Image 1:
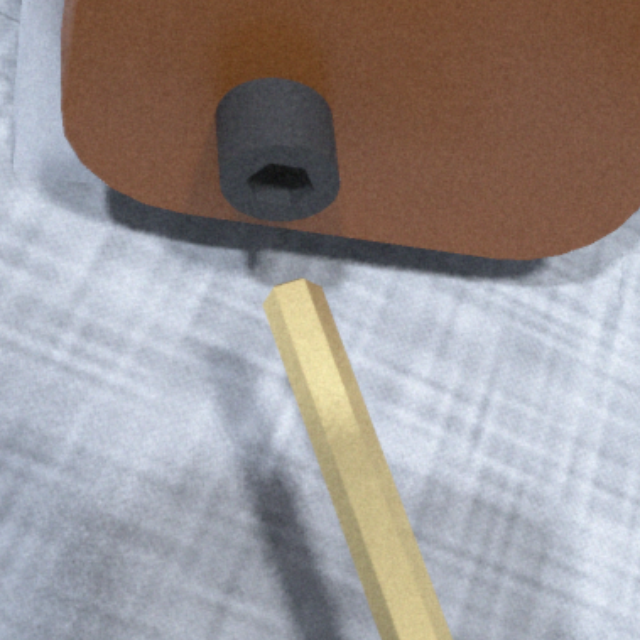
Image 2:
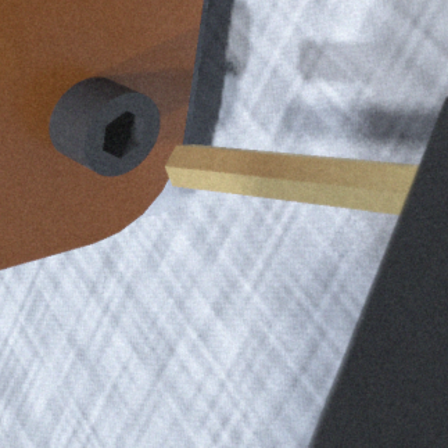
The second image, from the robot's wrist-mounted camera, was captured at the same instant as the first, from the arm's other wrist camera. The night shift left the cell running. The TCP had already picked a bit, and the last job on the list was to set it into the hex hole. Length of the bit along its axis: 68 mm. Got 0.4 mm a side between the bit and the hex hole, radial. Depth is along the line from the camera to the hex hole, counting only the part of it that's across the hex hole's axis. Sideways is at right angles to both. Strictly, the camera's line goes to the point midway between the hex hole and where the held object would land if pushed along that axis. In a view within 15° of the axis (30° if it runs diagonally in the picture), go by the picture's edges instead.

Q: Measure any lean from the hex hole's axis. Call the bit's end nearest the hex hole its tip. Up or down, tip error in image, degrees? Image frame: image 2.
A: Down 12°
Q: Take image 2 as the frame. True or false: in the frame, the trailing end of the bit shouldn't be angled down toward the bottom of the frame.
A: False
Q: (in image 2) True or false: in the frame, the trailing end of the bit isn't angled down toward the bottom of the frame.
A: True
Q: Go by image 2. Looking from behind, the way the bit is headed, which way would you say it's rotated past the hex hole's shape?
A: Counterclockwise.
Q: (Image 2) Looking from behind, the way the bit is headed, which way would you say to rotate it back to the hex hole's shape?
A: Clockwise.
